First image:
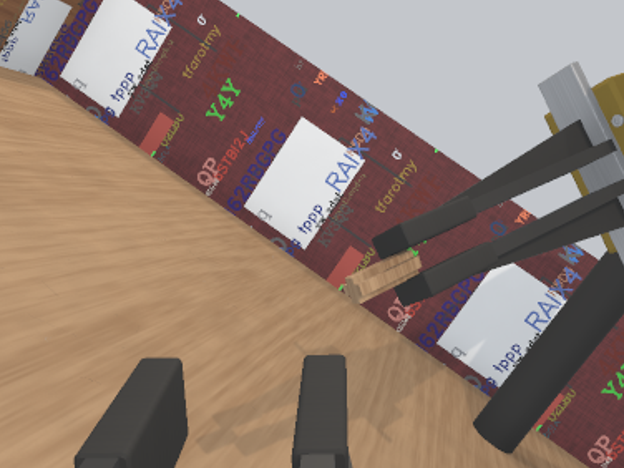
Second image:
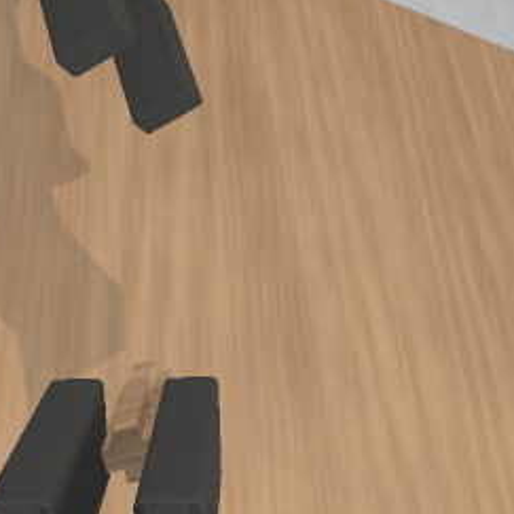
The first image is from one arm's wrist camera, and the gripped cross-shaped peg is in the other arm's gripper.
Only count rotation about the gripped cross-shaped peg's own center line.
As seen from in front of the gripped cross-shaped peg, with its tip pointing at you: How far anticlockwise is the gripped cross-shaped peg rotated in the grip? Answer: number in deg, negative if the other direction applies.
-14

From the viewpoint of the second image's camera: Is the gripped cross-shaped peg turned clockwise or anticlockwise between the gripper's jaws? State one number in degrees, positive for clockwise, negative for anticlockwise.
-14
